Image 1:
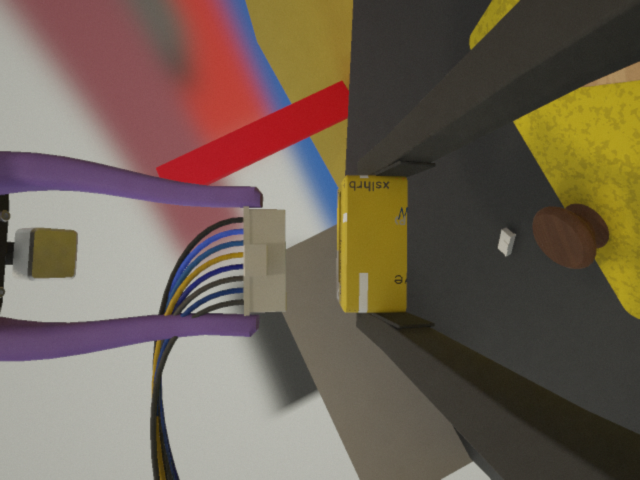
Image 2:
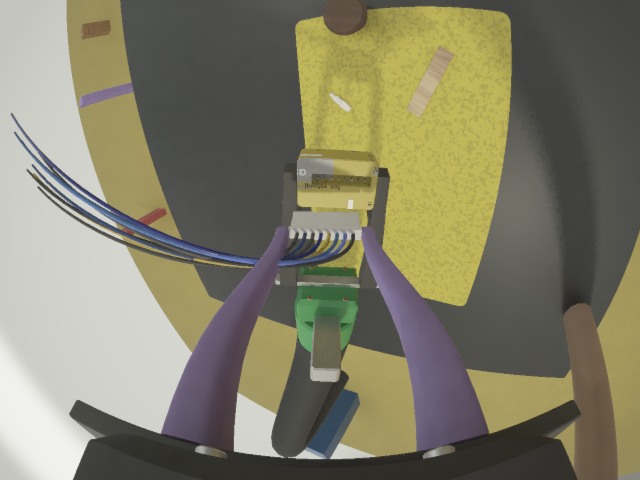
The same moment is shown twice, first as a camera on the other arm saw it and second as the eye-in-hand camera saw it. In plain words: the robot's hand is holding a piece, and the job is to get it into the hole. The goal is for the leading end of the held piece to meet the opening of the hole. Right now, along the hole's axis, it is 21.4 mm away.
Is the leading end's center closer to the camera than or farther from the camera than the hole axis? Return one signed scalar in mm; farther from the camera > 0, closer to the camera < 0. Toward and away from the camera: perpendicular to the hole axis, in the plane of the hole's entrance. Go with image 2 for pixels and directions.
12.8
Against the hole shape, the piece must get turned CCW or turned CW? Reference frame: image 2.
CW
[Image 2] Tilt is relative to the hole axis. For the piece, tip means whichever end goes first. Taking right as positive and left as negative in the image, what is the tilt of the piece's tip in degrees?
2°
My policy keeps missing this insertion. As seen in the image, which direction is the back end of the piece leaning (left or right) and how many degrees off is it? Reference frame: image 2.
Left, 2 degrees
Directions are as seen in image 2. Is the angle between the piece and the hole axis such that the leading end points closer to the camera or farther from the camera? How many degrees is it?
10° closer
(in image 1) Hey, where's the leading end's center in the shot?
(284, 259)
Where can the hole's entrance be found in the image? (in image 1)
(339, 237)
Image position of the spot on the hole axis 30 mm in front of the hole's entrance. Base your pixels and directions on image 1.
(266, 236)
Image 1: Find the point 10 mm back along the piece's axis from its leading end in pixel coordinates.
(257, 260)
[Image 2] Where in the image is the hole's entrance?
(341, 180)
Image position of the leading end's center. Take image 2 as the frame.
(326, 216)
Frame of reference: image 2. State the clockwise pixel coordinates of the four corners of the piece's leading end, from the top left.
(293, 211), (358, 212), (358, 221), (294, 220)
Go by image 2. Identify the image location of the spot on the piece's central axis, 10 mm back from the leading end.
(325, 228)
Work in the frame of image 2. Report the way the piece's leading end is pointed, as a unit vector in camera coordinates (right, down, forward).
[0.04, -0.68, 0.73]
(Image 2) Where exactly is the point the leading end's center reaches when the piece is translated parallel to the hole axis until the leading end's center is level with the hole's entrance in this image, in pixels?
(326, 199)
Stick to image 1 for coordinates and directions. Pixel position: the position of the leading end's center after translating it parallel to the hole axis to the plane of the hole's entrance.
(343, 260)
